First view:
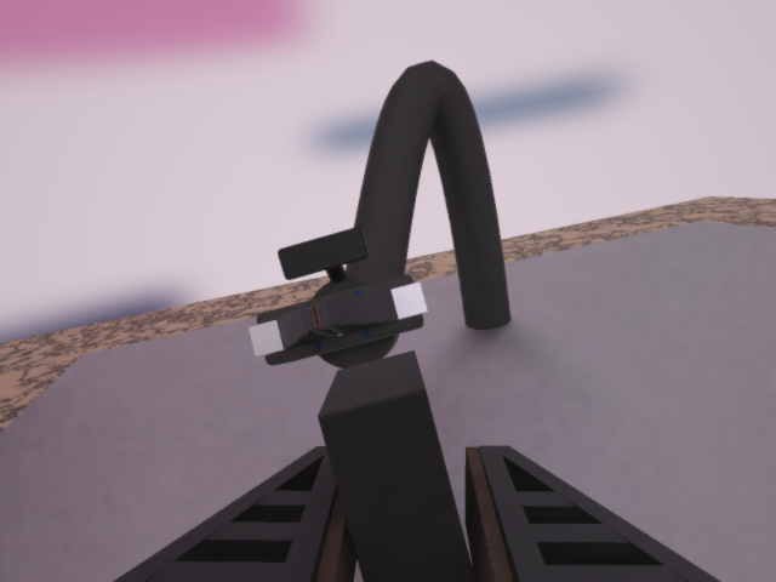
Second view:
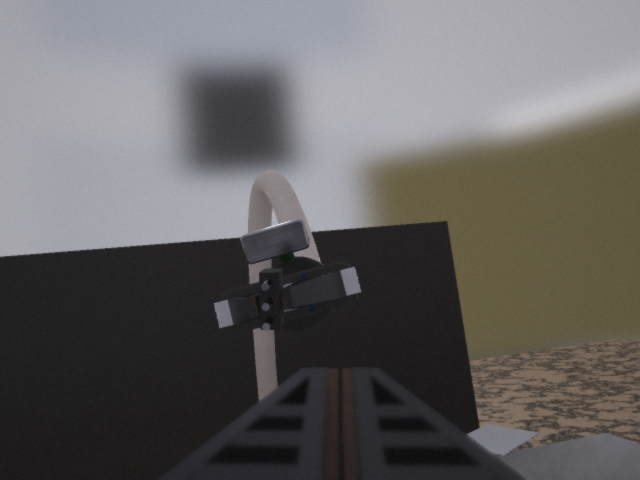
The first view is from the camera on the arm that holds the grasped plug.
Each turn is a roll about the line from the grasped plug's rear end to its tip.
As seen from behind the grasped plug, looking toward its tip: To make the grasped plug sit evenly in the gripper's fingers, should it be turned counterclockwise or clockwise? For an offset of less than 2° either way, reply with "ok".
Clockwise

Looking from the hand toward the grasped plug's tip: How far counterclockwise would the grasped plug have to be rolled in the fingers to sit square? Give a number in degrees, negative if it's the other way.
-14

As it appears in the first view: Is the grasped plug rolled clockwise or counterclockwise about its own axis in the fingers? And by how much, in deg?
Counterclockwise, 14°

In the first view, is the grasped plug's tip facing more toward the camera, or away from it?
Away
